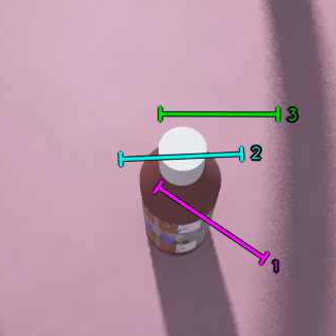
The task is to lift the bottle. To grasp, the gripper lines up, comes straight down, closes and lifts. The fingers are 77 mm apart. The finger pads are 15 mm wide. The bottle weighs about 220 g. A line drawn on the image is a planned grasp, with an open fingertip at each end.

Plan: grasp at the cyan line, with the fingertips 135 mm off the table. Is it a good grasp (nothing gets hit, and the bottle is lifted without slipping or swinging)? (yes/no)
yes
